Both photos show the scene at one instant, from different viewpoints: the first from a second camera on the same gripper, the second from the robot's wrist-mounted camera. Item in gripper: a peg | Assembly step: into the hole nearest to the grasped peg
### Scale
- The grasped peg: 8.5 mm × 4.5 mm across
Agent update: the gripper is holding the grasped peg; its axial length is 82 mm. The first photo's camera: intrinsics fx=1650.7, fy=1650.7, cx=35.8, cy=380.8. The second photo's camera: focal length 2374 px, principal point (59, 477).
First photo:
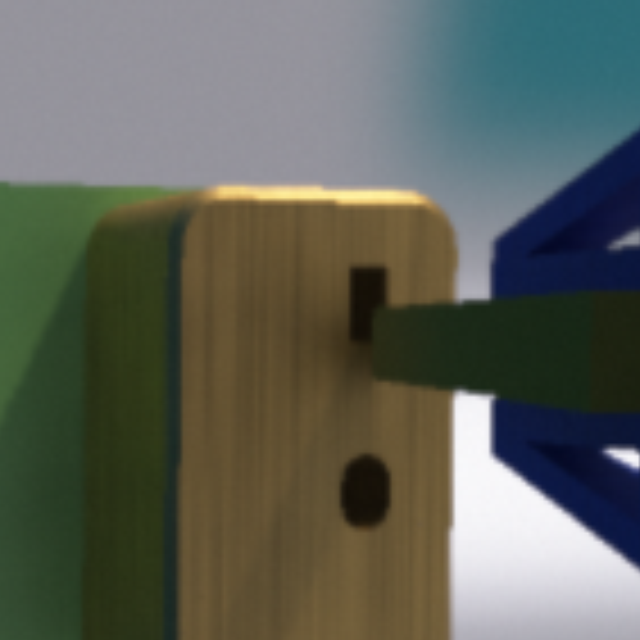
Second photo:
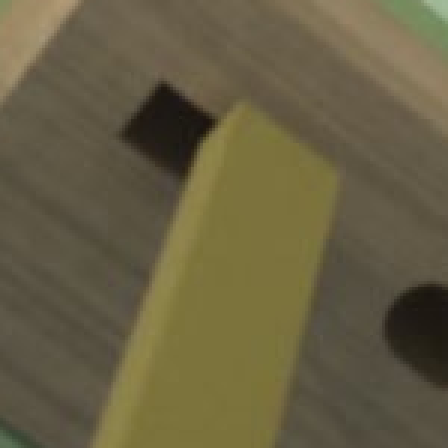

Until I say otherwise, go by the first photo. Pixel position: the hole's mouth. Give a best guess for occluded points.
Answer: (368, 304)
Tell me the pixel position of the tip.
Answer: (391, 343)
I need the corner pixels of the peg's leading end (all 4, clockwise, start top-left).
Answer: (373, 307), (411, 307), (410, 379), (372, 379)
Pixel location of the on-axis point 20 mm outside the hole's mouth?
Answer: (455, 303)
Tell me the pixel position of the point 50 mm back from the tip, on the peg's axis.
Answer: (503, 347)
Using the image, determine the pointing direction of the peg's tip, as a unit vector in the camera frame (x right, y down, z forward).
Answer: [0.02, -0.03, 1.00]
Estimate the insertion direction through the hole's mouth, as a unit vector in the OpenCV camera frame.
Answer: [-0.27, -0.04, 0.96]
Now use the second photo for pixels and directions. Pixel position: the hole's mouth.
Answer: (192, 147)
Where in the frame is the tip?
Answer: (271, 159)
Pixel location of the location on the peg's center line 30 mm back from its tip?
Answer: (199, 393)
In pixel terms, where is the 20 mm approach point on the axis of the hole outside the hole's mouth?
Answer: (200, 225)
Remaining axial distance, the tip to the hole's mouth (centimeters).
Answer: 0.08 cm
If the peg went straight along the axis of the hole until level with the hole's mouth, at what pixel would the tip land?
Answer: (270, 156)
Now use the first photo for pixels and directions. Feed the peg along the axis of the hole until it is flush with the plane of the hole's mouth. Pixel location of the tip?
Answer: (388, 343)
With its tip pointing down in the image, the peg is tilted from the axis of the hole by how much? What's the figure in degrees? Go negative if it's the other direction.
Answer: 0
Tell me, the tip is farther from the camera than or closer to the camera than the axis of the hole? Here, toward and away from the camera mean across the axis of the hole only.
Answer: farther
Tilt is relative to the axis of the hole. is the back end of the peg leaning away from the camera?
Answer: no
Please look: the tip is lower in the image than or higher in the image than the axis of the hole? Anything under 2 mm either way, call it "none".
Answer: lower
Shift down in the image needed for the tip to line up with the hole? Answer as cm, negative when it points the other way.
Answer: -0.46
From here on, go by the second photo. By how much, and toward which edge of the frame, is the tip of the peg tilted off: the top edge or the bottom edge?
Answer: 13° toward the top edge
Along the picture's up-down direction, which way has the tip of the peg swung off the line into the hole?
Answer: Upward
